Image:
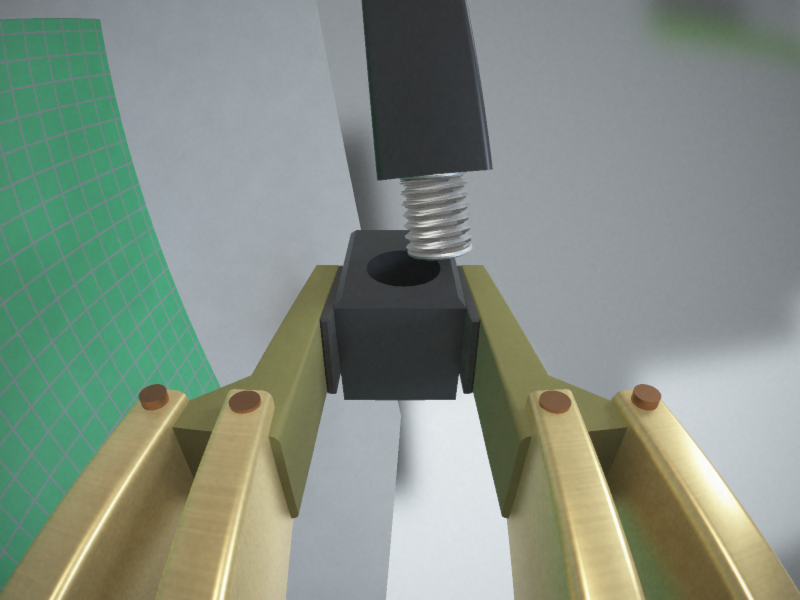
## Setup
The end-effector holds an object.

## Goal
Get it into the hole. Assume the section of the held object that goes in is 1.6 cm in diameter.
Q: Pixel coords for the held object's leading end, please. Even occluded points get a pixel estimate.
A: [440, 251]
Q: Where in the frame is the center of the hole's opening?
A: [403, 267]
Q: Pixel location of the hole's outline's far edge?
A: [405, 250]
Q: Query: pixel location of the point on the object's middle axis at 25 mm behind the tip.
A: [429, 145]
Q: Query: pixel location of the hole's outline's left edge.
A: [366, 266]
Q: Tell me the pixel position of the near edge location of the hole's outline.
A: [401, 286]
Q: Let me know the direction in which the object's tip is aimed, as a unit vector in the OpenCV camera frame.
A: [0.11, 0.93, 0.35]
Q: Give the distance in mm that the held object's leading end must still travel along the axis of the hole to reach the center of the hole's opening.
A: 2 mm
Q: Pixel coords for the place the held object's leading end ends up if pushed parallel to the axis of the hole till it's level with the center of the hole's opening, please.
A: [439, 259]
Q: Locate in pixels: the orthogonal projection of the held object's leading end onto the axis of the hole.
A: [403, 259]
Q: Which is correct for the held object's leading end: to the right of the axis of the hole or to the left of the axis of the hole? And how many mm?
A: 8 mm right
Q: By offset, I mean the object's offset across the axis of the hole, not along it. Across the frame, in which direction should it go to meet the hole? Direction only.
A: left
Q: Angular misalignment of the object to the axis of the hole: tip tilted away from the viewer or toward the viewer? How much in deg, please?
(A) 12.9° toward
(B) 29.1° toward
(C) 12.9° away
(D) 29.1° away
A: A
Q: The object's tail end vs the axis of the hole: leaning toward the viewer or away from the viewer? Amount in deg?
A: 12.9° away
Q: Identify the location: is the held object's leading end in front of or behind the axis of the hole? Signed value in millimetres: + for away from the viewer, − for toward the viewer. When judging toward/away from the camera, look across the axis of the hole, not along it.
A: 4
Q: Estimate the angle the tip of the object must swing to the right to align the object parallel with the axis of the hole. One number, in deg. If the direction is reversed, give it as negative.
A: -7.3
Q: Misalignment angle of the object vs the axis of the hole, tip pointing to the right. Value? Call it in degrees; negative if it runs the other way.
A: 7.3
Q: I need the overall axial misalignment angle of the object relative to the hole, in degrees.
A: 14.8
